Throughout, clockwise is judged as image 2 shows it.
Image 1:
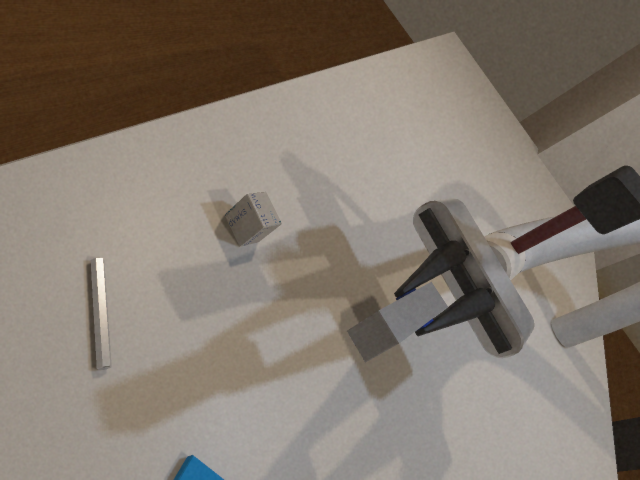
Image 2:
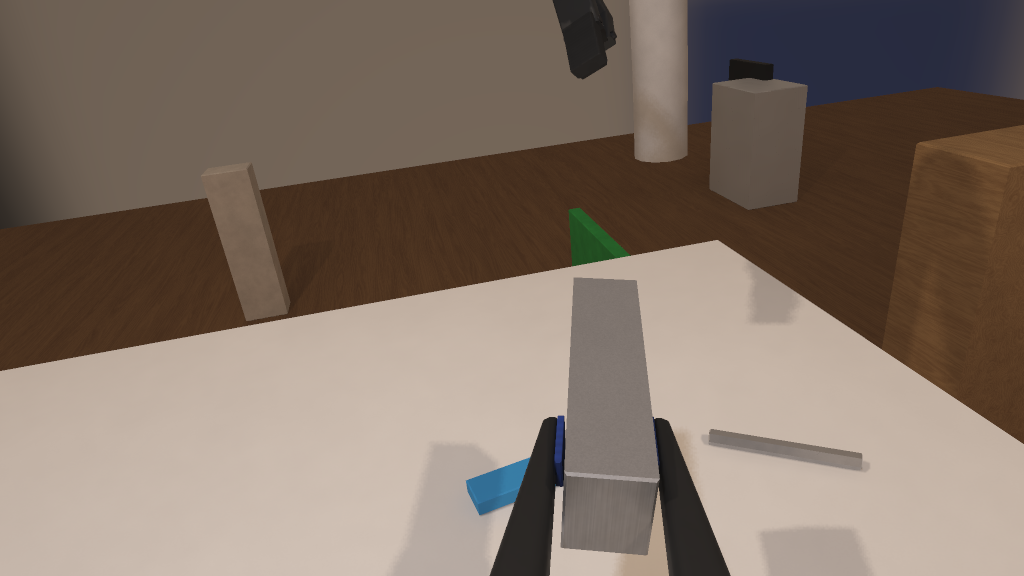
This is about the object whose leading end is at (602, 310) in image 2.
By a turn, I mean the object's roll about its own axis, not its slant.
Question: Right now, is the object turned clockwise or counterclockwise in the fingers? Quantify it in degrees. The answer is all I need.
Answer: 5 deg clockwise
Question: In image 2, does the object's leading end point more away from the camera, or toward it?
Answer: Away
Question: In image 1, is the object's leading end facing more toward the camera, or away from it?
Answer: Toward
